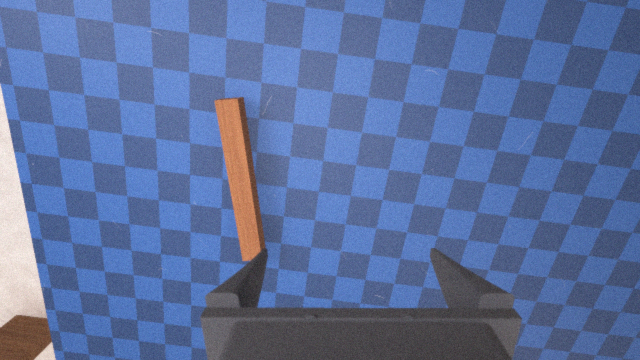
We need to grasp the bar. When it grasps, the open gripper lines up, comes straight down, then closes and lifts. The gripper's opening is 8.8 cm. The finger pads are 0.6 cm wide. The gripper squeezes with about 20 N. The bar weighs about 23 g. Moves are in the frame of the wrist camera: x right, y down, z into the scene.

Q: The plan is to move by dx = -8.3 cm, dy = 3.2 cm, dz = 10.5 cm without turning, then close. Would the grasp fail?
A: Yes.

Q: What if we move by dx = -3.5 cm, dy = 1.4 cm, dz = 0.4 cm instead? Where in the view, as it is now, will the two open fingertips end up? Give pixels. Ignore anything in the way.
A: (206, 276) and (364, 276)

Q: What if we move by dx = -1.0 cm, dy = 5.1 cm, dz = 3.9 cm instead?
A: (261, 314) and (393, 315)
